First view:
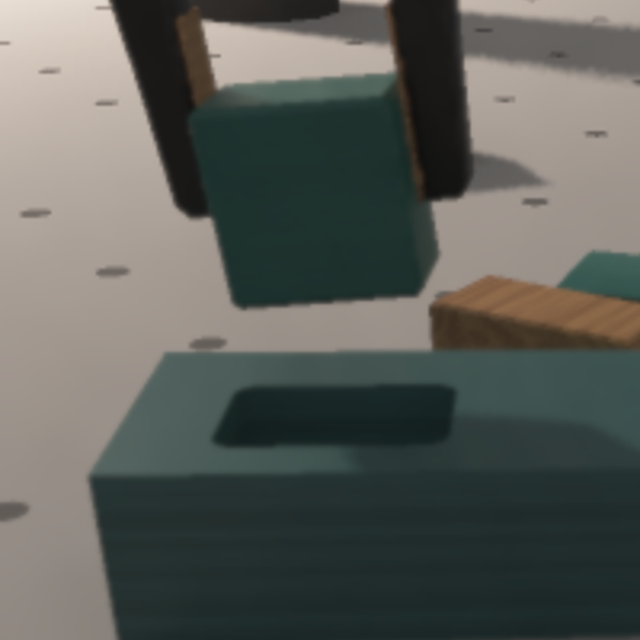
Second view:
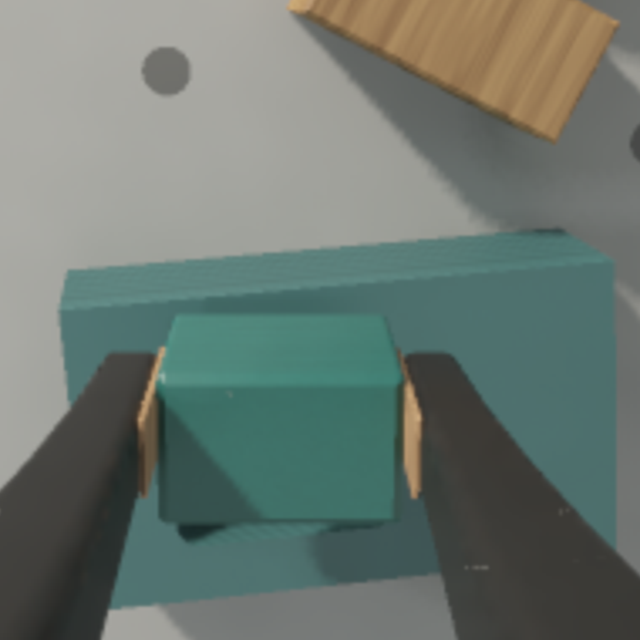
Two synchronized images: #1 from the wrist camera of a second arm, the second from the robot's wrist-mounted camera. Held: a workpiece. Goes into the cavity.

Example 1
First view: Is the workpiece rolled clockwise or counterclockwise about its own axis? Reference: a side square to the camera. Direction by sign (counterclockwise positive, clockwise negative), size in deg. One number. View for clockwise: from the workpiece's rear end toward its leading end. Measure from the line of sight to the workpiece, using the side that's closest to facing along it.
-15
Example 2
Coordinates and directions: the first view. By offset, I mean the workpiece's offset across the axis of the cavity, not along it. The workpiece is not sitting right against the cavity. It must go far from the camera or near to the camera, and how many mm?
Near to the camera, by 14.8 mm.
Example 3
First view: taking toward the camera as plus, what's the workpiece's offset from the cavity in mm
-14.8 mm
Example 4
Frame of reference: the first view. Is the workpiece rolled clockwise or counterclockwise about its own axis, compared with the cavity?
Clockwise
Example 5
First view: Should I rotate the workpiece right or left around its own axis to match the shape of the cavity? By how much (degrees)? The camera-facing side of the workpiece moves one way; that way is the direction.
Right, 4 degrees
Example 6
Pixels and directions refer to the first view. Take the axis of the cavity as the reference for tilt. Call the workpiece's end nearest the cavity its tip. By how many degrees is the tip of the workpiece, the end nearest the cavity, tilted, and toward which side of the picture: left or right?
6° to the right
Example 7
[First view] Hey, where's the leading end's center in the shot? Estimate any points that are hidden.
(340, 285)
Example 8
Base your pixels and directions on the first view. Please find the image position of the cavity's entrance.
(338, 414)
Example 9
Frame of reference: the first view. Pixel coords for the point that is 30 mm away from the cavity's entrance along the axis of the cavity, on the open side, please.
(315, 180)
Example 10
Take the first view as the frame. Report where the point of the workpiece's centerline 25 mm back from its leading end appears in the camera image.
(301, 93)
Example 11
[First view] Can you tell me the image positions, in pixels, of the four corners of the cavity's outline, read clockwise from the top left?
(237, 385), (458, 384), (448, 445), (206, 448)
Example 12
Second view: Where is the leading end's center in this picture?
(280, 378)
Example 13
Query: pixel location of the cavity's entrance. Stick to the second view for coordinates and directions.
(284, 464)
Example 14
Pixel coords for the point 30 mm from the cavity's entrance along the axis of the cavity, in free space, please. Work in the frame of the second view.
(313, 559)
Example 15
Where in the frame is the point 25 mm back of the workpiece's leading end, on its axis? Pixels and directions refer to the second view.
(280, 451)
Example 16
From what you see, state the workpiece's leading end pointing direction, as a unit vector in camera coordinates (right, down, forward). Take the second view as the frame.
[-0.01, -0.26, 0.97]
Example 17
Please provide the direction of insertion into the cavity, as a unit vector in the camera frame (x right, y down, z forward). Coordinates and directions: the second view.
[-0.12, -0.25, 0.96]
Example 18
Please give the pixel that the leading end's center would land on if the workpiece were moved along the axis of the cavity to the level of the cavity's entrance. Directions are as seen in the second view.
(271, 351)
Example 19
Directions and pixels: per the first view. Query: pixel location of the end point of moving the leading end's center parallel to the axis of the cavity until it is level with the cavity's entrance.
(348, 371)
